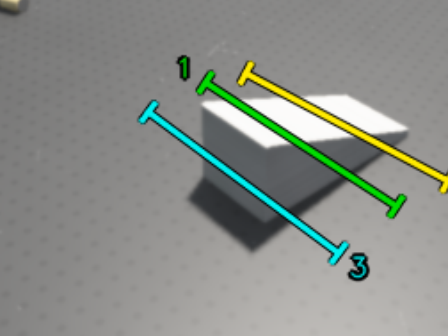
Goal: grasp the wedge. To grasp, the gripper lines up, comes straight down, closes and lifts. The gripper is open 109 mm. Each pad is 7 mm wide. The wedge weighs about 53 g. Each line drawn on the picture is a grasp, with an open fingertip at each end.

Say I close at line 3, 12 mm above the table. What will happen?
It's held firmly, and lifts cleanly.
